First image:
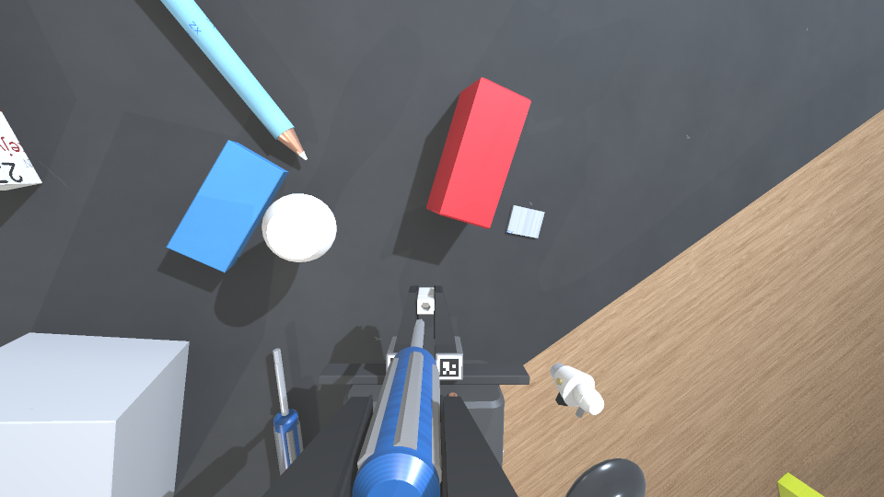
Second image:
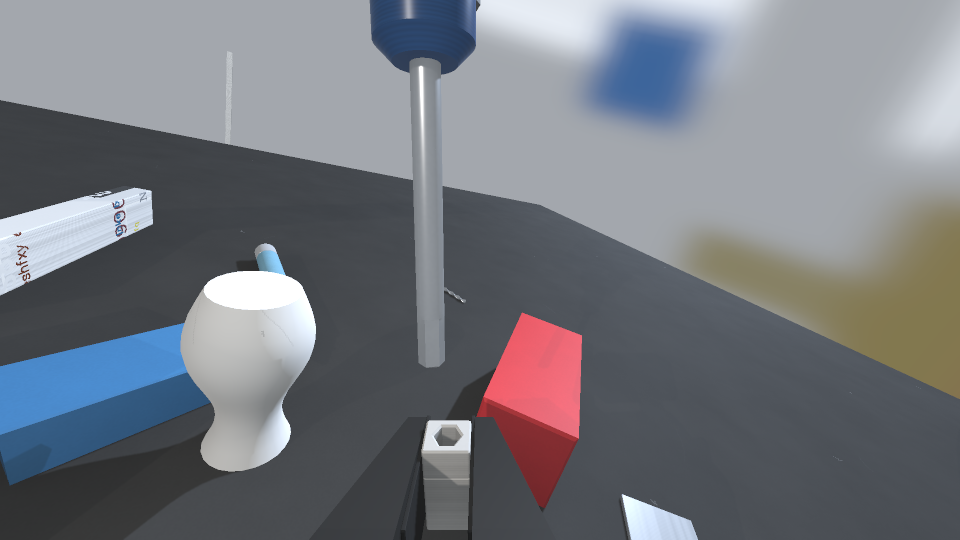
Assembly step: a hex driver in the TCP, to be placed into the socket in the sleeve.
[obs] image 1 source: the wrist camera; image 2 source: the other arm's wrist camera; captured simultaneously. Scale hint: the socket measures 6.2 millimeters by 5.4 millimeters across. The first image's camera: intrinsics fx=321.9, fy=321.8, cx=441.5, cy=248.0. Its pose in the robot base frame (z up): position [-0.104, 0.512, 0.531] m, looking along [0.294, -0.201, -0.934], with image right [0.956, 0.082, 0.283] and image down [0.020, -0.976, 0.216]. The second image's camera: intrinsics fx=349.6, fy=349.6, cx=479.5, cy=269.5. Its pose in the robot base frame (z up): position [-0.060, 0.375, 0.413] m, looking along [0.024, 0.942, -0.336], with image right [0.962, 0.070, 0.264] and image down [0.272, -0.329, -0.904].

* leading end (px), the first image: [419, 323]
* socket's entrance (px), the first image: [425, 307]
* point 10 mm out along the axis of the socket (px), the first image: [424, 313]
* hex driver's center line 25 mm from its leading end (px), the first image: [417, 338]
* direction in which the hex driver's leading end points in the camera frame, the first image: [-0.03, -0.06, 1.00]
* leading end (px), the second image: [431, 363]
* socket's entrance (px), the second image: [447, 434]
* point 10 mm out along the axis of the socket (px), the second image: [446, 398]
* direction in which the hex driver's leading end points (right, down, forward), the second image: [-0.01, 0.98, 0.19]
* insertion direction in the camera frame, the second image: [0.00, 0.94, 0.33]
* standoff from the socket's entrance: 20 mm
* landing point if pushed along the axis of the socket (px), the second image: [435, 439]
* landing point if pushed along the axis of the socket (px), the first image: [421, 309]
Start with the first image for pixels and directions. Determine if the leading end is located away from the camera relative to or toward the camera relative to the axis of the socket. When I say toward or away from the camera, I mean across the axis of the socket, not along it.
away
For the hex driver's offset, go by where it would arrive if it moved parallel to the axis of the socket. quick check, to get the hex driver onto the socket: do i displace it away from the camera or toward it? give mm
toward the camera, 2 mm
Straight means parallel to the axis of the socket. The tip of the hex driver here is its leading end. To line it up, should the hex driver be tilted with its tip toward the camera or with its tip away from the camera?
Tilt it 8.1° with its tip toward the camera.
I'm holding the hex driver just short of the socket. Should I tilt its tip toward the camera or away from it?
Toward the camera.
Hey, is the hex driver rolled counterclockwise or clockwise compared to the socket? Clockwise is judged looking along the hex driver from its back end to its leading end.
counterclockwise
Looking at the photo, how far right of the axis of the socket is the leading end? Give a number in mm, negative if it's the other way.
-2
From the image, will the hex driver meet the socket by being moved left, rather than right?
No
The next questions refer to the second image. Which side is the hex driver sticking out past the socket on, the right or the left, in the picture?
left
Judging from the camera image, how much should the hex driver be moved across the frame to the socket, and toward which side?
3 mm toward the right
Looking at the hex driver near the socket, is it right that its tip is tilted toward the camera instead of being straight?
Yes
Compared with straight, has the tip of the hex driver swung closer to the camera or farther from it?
closer
